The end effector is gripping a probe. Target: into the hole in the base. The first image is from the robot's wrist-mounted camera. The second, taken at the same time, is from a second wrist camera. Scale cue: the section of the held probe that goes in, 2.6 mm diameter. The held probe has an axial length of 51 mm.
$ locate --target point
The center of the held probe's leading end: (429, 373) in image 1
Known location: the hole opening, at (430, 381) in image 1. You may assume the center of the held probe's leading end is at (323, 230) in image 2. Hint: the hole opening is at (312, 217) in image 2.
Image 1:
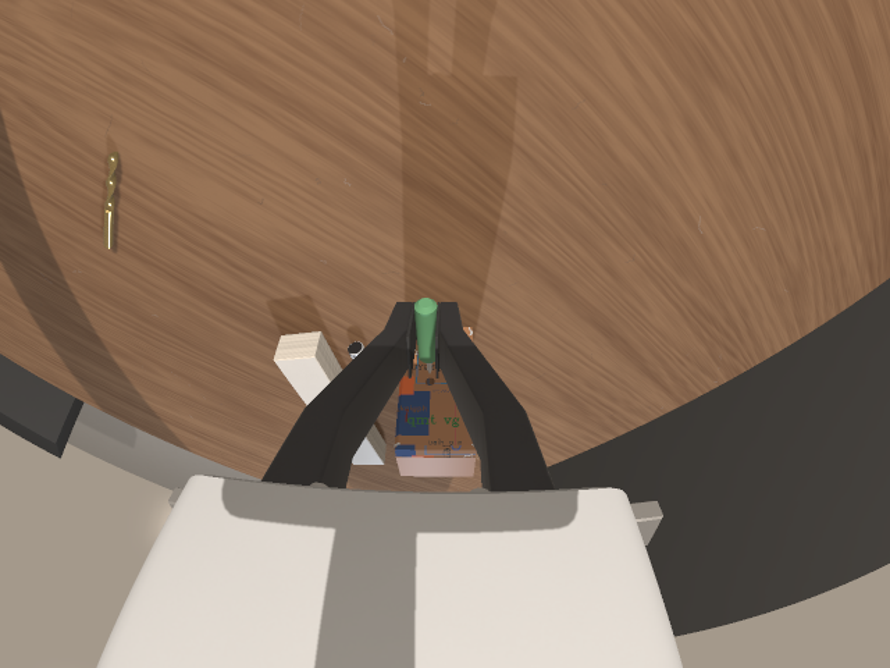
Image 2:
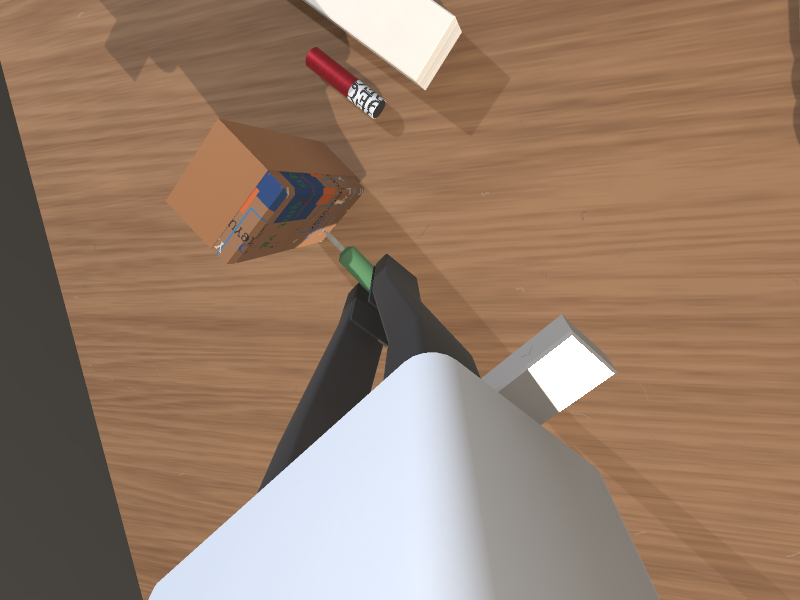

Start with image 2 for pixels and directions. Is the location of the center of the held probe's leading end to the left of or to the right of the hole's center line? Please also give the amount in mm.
Left, 0.3 mm
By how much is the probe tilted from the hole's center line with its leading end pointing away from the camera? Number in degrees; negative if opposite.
0
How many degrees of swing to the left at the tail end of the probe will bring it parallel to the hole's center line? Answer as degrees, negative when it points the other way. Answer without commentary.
0
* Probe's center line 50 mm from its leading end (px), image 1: (425, 304)
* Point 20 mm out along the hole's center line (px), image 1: (428, 358)
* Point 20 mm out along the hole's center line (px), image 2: (343, 249)
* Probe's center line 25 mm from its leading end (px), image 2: (362, 270)
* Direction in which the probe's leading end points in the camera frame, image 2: [-0.69, -0.72, 0.02]
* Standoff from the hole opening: 7.9 mm
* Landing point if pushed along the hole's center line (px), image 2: (311, 217)
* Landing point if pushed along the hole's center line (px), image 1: (430, 382)
